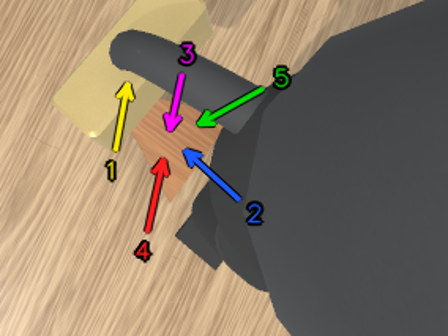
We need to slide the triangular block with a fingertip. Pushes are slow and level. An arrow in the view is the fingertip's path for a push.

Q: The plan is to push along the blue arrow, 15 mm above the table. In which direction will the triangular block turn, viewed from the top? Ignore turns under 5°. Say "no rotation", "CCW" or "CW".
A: no rotation
